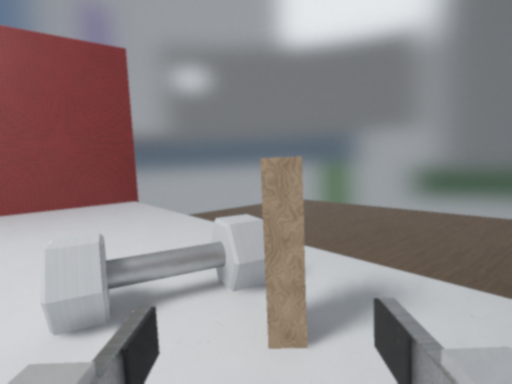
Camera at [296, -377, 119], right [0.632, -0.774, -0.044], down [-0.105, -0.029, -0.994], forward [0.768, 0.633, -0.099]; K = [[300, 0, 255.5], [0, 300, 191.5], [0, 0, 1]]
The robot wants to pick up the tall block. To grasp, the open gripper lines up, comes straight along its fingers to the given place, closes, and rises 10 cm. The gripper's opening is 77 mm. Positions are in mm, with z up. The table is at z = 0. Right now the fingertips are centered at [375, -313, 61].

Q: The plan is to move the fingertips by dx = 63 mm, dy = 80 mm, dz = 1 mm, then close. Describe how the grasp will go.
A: A finger hits the tall block on the way in.

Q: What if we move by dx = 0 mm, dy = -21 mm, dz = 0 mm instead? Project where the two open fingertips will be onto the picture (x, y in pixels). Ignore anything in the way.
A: [196, 351] and [442, 342]
